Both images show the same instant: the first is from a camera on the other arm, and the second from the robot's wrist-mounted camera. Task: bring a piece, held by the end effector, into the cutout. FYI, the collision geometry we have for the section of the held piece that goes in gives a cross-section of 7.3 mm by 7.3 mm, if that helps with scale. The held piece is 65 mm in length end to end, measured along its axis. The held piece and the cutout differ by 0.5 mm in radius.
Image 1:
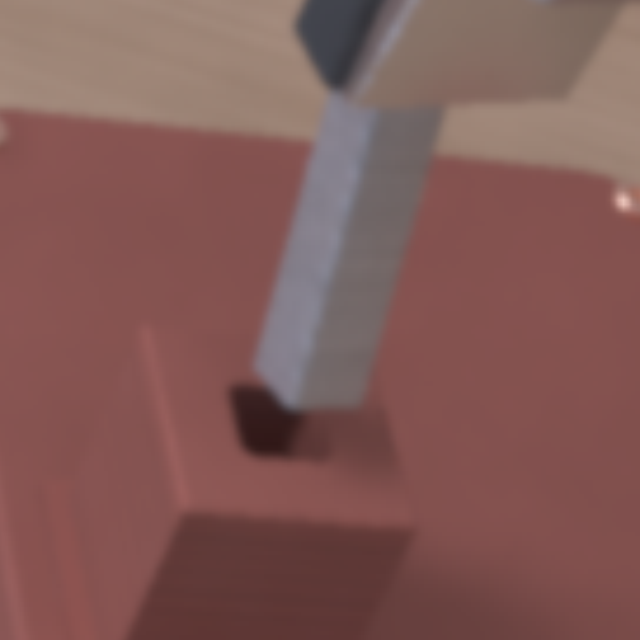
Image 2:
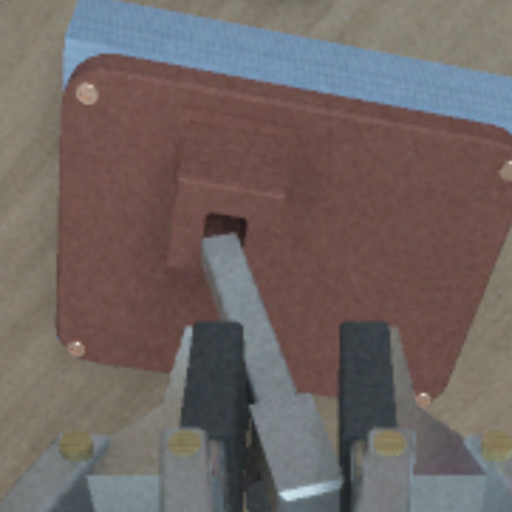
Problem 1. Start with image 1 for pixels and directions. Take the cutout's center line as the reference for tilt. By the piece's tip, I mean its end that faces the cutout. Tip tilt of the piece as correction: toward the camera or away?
As correction, the tip should be tilted 14° away from the camera.

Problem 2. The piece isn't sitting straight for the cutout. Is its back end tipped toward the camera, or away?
Away

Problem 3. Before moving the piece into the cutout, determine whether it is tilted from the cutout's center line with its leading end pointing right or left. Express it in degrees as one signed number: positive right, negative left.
9

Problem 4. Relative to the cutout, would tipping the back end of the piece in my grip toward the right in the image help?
Yes

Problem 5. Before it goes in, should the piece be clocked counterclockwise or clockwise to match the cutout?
clockwise

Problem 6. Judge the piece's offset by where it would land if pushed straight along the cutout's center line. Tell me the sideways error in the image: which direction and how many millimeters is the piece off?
Right, 0.8 mm
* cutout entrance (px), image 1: (279, 422)
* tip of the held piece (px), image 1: (308, 384)
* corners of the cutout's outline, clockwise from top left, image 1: (224, 382), (316, 390), (335, 464), (242, 456)
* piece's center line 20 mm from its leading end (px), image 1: (367, 172)
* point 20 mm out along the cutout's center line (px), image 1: (357, 257)
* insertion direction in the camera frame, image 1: [-0.28, 0.73, 0.62]
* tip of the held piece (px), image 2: (219, 250)
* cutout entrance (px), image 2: (224, 232)
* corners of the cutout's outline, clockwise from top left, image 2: (206, 211), (248, 218), (242, 253), (201, 246)
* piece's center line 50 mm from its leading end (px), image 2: (287, 439)
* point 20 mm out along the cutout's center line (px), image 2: (217, 296)
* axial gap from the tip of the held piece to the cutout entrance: 5.4 mm
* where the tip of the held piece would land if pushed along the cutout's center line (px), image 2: (221, 234)
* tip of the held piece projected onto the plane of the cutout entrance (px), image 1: (287, 428)

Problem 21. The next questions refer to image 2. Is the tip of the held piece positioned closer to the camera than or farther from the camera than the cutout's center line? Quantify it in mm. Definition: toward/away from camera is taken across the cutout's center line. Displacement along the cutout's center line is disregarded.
farther, 0.6 mm
